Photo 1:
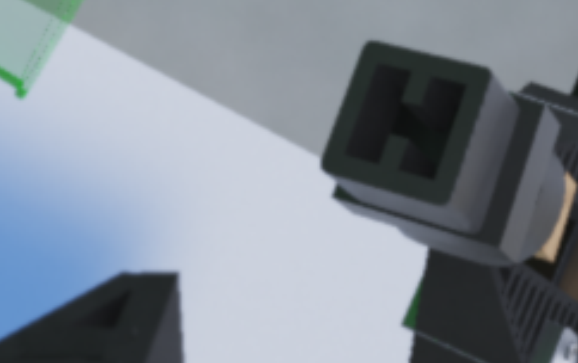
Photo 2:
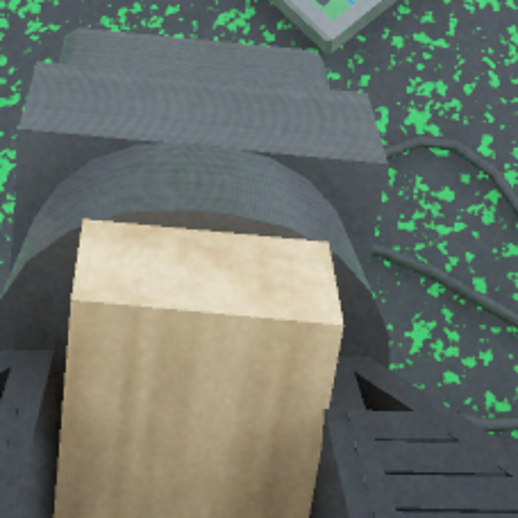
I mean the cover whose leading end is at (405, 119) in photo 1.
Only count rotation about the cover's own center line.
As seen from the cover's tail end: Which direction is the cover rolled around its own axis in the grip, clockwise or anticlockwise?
Clockwise
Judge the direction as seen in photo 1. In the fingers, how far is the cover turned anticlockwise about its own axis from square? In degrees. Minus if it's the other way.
5
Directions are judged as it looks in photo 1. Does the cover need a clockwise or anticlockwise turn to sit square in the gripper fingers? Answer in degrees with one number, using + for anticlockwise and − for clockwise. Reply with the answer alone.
-5
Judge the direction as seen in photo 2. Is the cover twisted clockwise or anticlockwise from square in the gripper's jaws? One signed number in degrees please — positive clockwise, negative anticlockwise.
5
